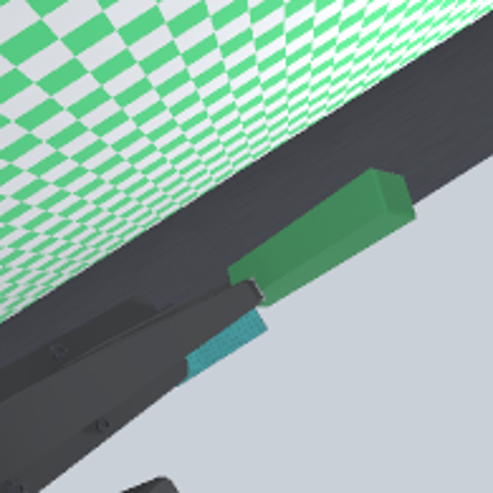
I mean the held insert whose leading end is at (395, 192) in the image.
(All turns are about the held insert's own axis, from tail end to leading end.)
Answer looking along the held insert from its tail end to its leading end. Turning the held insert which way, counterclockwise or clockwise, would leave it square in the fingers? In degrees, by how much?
Clockwise, 28°
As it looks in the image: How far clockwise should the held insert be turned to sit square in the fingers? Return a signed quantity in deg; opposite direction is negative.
-28
